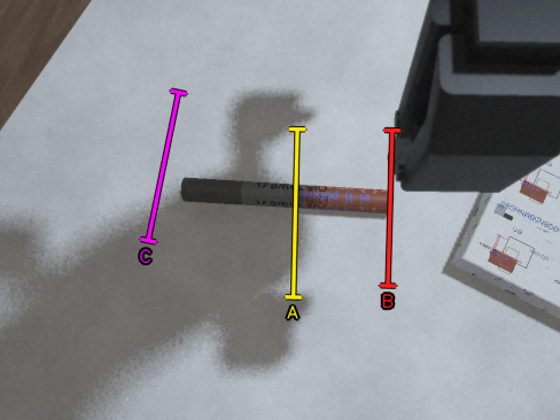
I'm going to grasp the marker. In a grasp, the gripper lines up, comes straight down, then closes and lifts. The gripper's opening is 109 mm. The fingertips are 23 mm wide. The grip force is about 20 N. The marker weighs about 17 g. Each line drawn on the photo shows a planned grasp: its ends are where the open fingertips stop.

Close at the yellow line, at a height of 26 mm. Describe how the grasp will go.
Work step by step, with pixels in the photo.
Open fingertips: [293, 297] and [297, 129]
Way in: clear.
Between the pads: nothing. They close 10 mm short of it.
Answer: The fingers miss it, and close on air.
